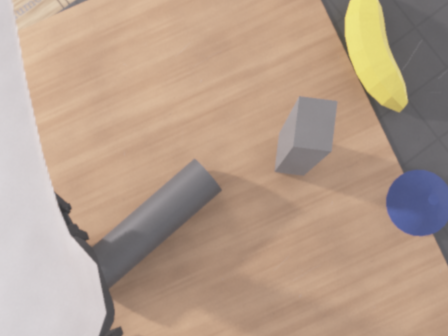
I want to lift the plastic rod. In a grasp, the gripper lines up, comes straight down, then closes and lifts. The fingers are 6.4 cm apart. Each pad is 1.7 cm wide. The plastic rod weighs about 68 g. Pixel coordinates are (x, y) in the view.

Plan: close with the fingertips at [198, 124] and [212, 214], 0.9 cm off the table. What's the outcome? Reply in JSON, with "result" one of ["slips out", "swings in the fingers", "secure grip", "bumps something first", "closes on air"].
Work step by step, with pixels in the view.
Way in: clear.
The fingers overlap it by 2.0 cm from their tips.
They meet a corner or a slope.
That's too steep for friction to hold.
Answer: {"result": "slips out"}
